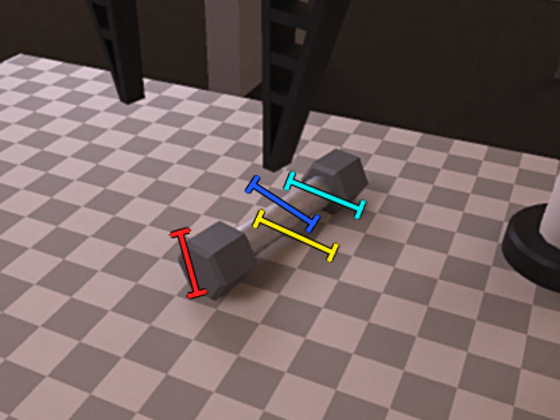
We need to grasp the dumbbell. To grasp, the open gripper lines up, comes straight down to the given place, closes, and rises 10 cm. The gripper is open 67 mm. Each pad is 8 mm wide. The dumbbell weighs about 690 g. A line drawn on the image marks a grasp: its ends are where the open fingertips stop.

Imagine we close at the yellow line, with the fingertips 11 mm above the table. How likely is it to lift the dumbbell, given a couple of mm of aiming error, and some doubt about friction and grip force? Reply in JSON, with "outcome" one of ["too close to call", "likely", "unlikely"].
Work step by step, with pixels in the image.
Open fingertips: [258, 218] and [332, 252]
Way in: clear.
The fingers overlap it by 21 mm from their tips.
Width at the pads: 23 mm
Once gripped, the pads press on it head-on.
Weight: about 690 g
Center of mass: [281, 217], 2 mm horizontally from the middle of where it's gripped
The pads can hold that.
Answer: {"outcome": "likely"}
